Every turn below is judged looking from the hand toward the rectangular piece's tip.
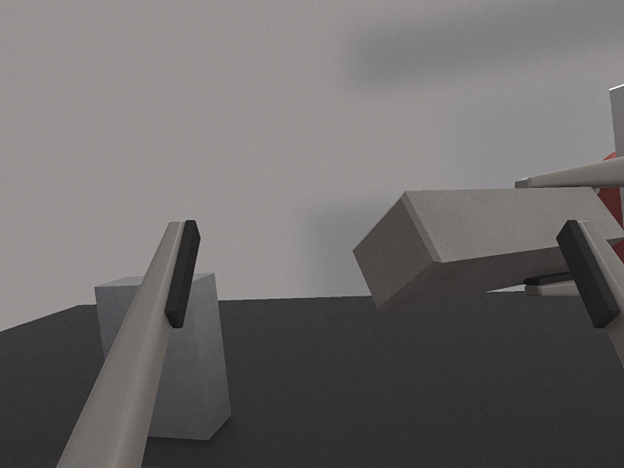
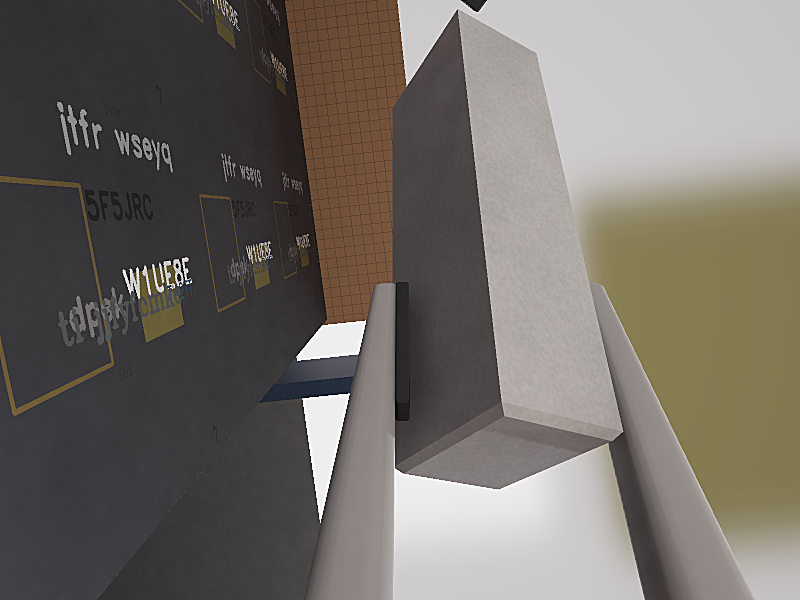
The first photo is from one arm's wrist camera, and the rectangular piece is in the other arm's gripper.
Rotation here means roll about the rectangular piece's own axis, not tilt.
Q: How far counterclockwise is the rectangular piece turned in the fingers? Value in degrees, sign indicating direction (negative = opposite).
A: -29
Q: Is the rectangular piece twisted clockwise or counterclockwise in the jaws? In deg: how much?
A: 29° clockwise
